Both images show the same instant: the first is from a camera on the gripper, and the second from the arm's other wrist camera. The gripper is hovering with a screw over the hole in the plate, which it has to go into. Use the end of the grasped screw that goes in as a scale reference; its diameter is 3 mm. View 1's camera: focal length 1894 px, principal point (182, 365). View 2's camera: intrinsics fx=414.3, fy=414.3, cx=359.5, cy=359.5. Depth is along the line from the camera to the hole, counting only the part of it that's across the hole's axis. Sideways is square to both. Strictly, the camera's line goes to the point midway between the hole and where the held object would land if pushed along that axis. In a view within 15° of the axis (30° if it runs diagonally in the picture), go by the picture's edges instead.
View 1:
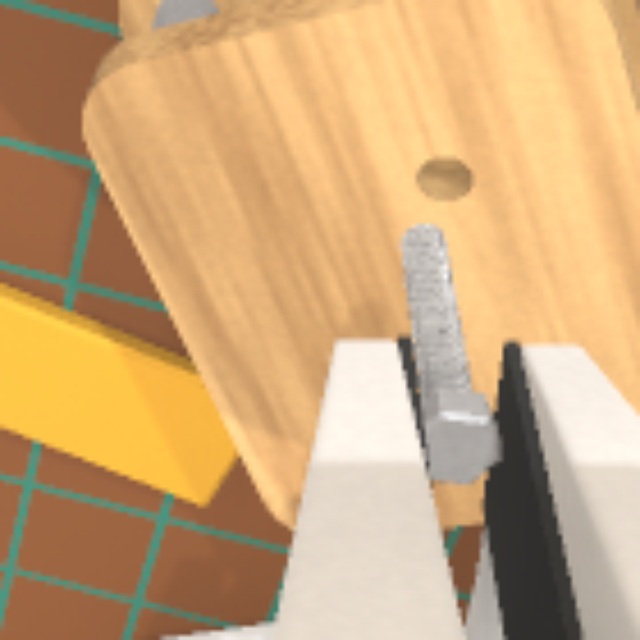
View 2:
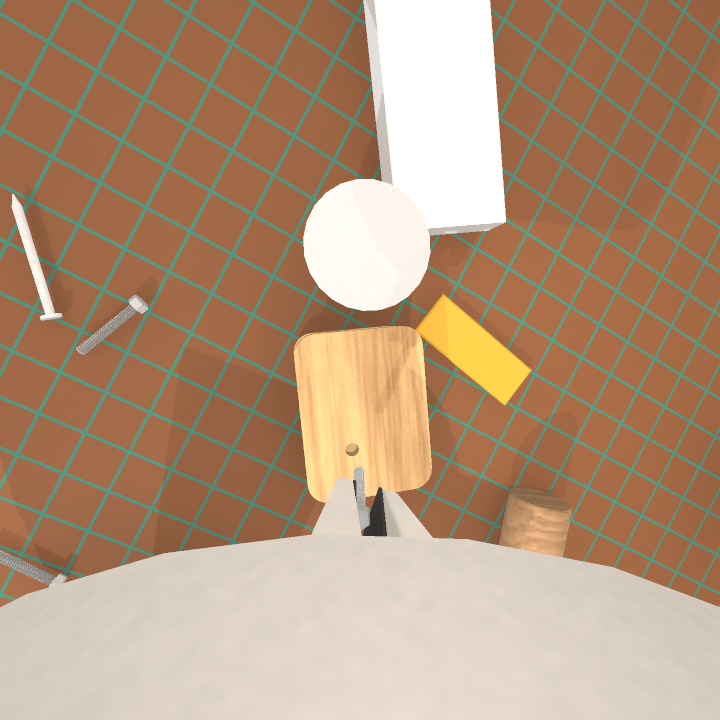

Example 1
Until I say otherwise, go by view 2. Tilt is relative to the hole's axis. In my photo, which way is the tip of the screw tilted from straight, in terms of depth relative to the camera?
Toward the camera

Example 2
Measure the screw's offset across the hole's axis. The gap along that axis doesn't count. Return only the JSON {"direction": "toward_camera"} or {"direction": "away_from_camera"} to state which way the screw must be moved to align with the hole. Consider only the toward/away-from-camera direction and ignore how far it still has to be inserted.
{"direction": "toward_camera"}

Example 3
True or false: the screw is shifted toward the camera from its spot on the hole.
False

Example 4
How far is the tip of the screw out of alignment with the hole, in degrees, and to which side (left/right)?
12 degrees, right
